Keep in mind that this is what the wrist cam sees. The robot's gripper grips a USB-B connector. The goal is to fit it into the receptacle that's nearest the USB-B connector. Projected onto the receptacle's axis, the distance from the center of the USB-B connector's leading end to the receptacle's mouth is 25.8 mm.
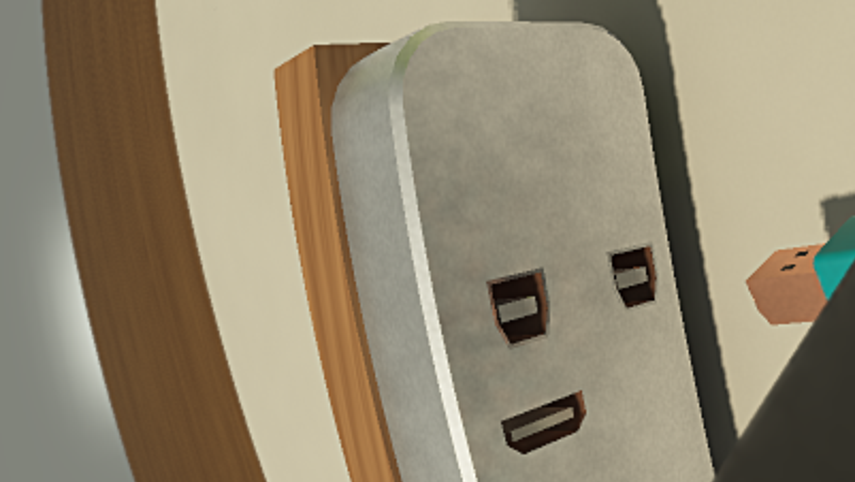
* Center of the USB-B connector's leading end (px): (769, 290)
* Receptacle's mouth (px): (635, 277)
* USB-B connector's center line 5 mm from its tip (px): (801, 286)
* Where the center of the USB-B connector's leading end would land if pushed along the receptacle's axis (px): (629, 302)
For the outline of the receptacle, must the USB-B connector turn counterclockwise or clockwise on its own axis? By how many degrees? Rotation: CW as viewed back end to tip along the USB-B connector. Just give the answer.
19 degrees clockwise
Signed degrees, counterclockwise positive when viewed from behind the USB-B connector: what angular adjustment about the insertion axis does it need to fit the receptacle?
-19
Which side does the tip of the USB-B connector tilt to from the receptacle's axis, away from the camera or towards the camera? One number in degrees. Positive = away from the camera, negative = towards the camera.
0
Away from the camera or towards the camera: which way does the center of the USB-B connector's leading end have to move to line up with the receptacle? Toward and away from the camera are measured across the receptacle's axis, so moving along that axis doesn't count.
Away
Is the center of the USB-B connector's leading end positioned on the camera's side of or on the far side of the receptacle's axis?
Camera's side
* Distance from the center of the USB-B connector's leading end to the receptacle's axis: 4.0 mm
